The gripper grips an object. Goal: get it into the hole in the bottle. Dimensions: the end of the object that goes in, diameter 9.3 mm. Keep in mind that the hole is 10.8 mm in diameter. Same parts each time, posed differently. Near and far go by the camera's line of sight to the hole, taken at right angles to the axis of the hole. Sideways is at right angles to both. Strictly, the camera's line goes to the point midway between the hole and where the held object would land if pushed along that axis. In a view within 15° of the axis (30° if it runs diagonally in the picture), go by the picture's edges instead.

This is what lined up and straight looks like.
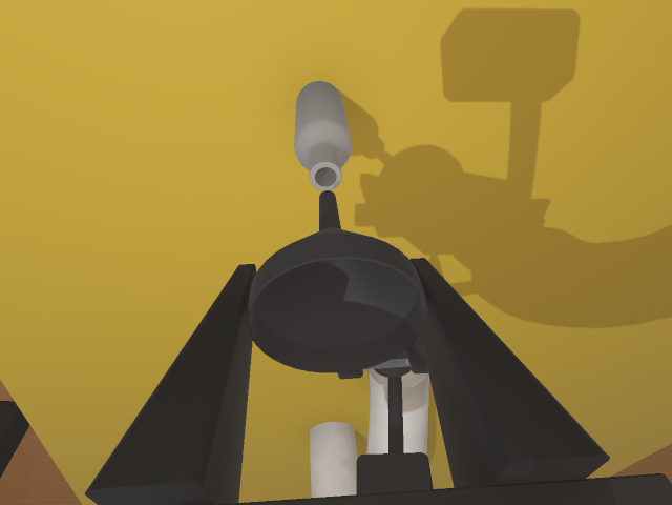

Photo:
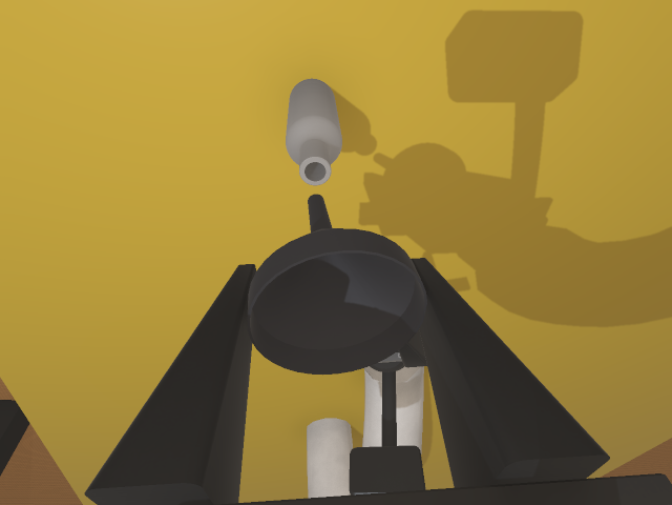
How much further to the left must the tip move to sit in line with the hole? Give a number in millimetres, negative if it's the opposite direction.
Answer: -0.3
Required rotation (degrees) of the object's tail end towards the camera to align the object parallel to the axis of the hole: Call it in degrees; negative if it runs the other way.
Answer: -2
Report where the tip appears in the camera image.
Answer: (315,201)

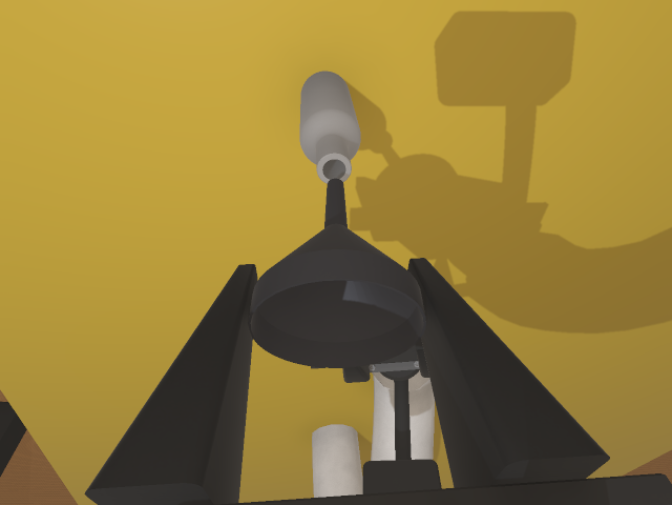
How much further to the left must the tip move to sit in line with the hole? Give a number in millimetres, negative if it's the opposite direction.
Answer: -0.3
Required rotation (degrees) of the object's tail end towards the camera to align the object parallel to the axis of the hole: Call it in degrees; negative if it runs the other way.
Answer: 8
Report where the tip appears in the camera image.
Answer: (335,185)

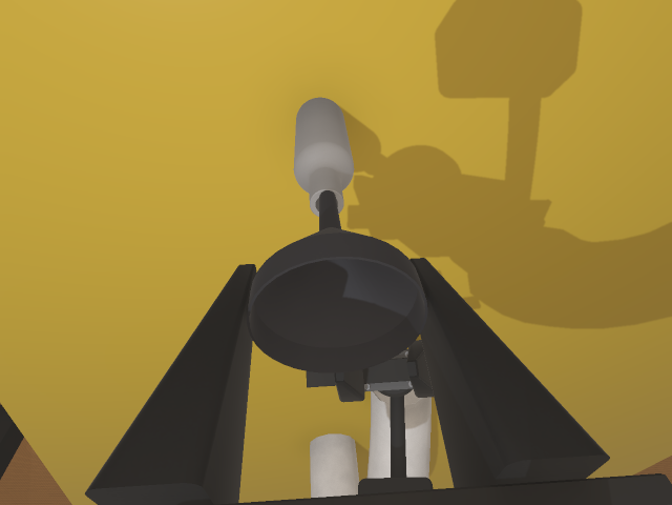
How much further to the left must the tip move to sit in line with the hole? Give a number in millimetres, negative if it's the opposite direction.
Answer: 0.6
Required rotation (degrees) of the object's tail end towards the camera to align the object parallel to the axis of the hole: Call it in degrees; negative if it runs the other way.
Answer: 0
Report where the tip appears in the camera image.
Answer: (327,197)

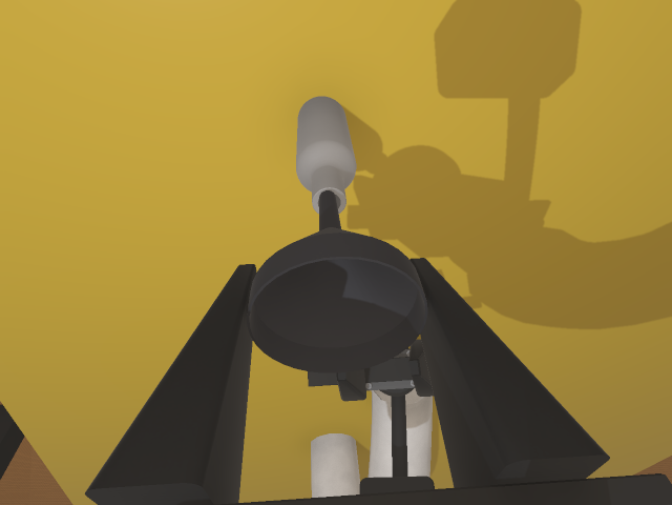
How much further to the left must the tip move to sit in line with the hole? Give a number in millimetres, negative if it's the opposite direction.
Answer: -0.6
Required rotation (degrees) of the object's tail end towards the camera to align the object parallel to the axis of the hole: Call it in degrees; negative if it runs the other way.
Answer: 0
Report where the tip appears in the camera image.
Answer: (327,197)

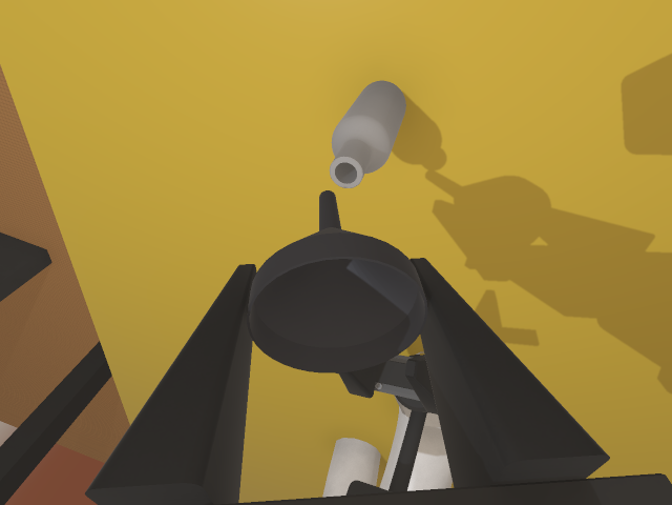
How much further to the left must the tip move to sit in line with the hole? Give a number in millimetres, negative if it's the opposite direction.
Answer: -2.1
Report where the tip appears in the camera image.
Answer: (327,197)
